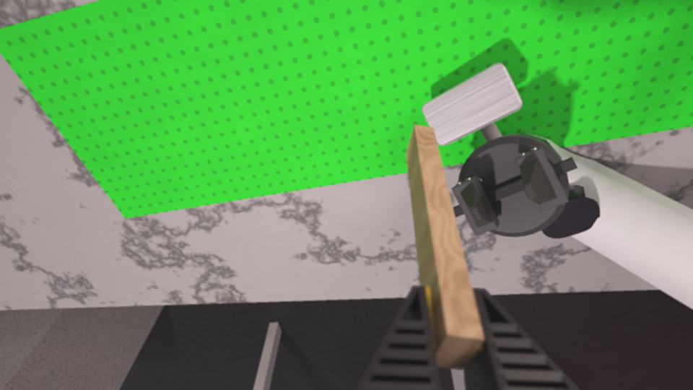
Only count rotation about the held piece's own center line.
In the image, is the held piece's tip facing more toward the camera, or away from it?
away
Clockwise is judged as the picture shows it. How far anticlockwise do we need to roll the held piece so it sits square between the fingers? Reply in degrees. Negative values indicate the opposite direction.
7
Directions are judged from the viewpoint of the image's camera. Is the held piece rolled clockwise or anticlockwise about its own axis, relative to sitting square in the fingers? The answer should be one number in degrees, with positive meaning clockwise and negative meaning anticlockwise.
7
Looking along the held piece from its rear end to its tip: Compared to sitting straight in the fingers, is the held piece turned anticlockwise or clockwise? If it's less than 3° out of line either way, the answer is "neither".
clockwise
